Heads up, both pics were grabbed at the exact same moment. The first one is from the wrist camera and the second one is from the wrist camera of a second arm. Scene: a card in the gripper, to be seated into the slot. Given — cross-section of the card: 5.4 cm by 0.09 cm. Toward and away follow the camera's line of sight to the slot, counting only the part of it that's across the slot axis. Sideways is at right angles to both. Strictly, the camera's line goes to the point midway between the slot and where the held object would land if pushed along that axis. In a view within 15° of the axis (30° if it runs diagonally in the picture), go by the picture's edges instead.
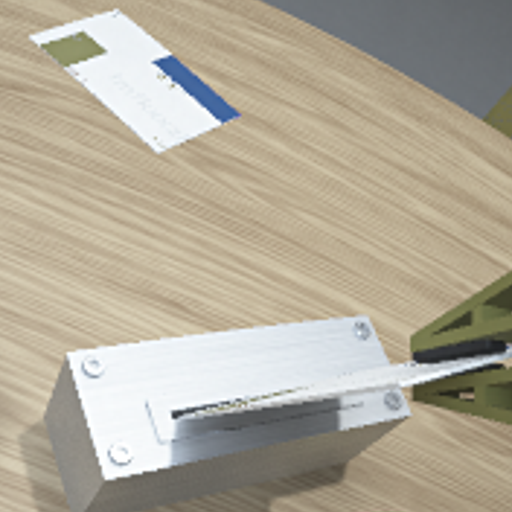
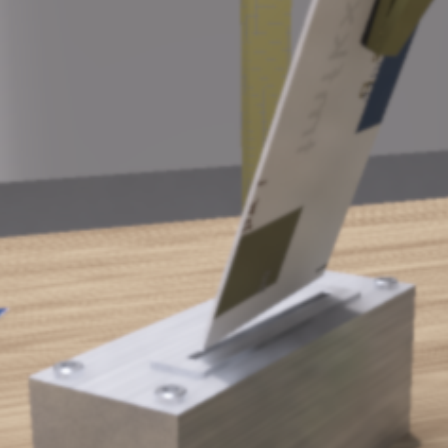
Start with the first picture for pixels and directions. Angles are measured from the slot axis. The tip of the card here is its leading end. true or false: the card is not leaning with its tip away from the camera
false
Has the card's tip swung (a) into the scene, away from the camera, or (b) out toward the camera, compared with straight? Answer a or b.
a
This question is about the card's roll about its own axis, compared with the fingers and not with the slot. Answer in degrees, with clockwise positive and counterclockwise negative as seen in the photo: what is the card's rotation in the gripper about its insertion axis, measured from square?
-16°
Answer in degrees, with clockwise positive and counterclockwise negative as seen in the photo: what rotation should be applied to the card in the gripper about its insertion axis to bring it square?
+16°
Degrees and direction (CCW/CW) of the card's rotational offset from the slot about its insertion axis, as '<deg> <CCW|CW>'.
4 CCW
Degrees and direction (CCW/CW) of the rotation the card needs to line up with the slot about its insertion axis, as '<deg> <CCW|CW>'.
4 CW
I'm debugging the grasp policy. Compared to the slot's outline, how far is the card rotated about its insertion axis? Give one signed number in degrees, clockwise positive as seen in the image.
-4°
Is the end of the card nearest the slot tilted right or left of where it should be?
left
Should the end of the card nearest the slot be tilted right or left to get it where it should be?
right
